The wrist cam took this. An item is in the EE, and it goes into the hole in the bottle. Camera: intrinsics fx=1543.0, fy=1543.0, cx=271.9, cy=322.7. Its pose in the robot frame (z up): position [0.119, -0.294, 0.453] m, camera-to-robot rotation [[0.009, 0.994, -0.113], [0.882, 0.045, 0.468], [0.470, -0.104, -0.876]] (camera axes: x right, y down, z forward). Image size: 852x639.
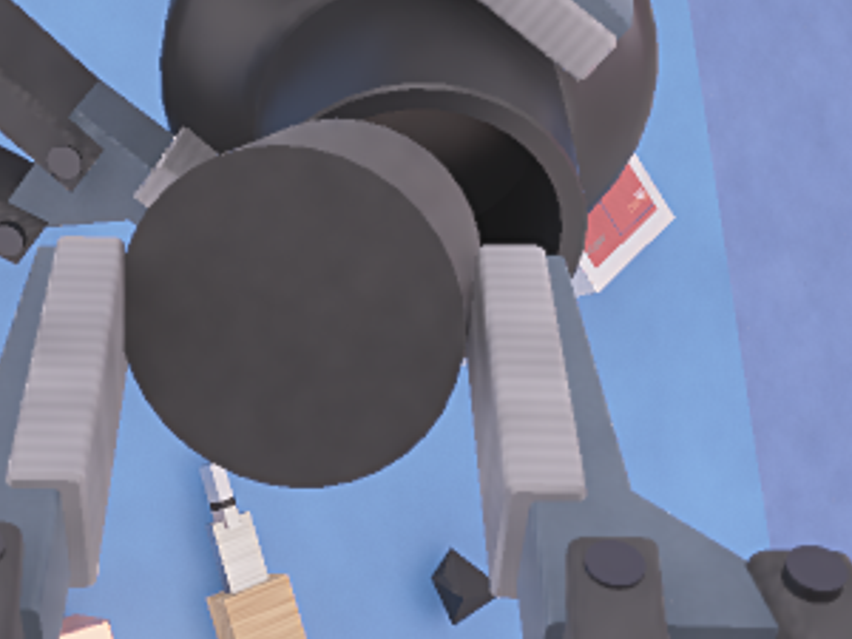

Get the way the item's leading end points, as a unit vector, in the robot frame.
[-0.39, 0.64, -0.66]
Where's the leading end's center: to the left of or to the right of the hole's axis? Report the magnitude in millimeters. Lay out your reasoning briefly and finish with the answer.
Leading end at (341, 257), hole at (415, 235)
Gap along the axis ≈ 7.6 mm
Pushed straight in, it lands at (341, 218)
Its miss has a component of 73.4 px to the left
Scale that way ≈ 8.85 px/mm
Offset = 73.4 / 8.85 = 8.3 mm
Final answer: Left, 8.3 mm
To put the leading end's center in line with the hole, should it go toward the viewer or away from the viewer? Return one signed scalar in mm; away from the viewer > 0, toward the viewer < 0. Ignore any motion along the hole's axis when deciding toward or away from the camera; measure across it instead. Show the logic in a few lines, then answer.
Leading end at (341, 257), hole at (415, 235)
Gap along the axis ≈ 7.6 mm
Pushed straight in, it lands at (341, 218)
Its miss has a component of 19.9 px toward the viewer
Scale that way ≈ 7.33 px/mm
Offset = 19.9 / 7.33 = 2.7 mm
Final answer: 2.7
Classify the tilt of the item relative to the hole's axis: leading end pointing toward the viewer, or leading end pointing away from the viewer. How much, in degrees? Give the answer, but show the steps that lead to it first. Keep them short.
Leading end at (341, 257)
20 mm back along its center line: (297, 308)
If it were straight, that would be at (341, 373)
The difference has a component of 55.4 px toward the viewer
At about 8.03 px/mm, that's 55.4 / 8.03 = 6.9 mm
Its tail end leans asin(6.9 / 20) = 20° that way, so its leading end points away from the viewer
Final answer: Away, 20 degrees
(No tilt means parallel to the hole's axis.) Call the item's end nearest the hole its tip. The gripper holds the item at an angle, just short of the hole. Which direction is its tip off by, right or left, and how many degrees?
Right, 11 degrees
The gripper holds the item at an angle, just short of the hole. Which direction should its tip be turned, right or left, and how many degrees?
Left, 11 degrees
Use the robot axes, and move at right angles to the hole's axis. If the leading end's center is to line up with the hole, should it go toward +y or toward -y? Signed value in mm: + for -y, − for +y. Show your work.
Move to the right ≈ 8.3 mm, along [-0.01, 0.85, 0.53]
Move away from the viewer ≈ 2.7 mm, along [0.72, 0.38, -0.58]
y: 8.3 × 0.85 + 2.7 × 0.38 = 8.1 mm
Final answer: -8.1
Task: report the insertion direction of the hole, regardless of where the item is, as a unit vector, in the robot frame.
[-0.69, 0.38, -0.61]
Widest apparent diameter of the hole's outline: 290 px
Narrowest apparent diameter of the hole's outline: 238 px
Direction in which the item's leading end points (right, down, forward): [0.26, -0.29, 0.92]
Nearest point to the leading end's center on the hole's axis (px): (418, 274)
